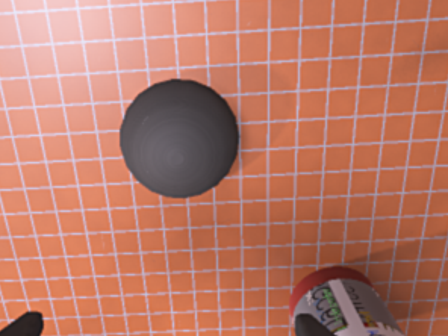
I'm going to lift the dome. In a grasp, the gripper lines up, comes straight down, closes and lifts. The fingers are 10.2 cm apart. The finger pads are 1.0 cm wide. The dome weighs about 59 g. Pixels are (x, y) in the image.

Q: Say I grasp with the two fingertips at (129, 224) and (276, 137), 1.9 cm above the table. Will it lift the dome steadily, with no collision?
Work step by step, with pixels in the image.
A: Way in: clear.
The fingers overlap it by 1.2 cm from their tips.
They meet a corner or a slope.
That's too steep for friction to hold.
Answer: No
